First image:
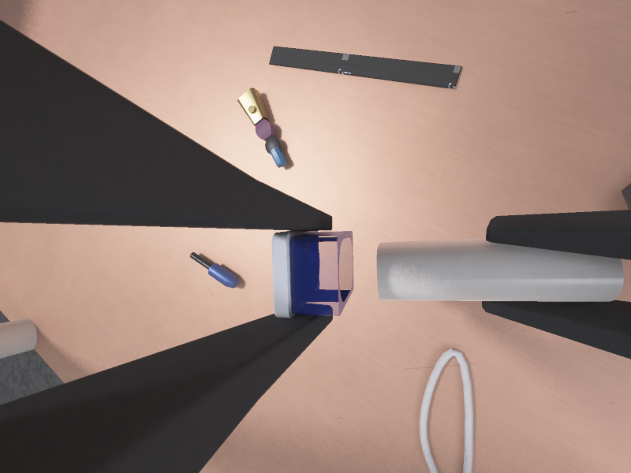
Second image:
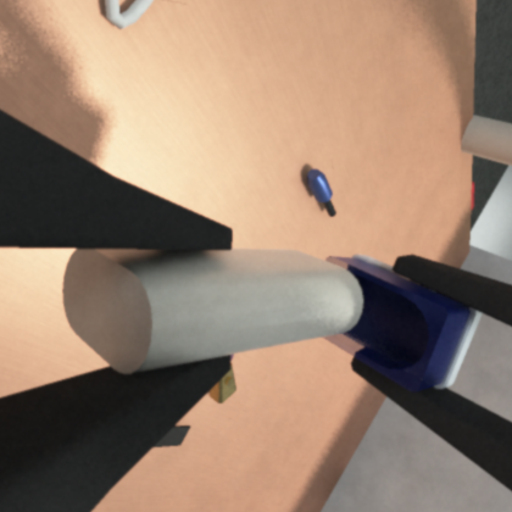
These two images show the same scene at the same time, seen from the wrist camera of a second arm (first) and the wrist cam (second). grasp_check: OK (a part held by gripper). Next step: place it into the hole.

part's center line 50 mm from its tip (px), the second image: [203, 297]
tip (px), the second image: [310, 289]
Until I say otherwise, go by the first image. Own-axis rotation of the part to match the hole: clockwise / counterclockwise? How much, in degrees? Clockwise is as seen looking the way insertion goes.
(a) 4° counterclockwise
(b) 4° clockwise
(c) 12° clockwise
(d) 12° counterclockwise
b
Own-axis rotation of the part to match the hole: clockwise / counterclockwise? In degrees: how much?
clockwise, 4°
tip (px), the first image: [380, 269]
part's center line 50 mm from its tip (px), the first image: [500, 267]
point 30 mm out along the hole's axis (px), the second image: [315, 322]
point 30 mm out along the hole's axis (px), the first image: [421, 267]
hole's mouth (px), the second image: [367, 318]
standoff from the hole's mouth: 0.013 m
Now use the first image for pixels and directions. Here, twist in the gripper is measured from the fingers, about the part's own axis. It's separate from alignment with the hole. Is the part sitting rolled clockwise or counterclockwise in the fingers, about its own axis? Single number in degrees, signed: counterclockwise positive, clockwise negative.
-16
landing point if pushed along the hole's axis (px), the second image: [332, 289]
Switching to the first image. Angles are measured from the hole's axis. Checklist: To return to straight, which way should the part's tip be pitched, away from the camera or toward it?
The tip should be pitched 2° toward the camera.
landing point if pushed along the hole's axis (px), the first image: [351, 269]
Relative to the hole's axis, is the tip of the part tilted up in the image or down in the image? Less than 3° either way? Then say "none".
none
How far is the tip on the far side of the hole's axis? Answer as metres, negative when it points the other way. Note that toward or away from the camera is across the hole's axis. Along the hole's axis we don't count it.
0.017
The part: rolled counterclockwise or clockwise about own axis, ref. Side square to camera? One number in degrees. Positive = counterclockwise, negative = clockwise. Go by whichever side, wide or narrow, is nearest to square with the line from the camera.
12
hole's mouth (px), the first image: [346, 267]
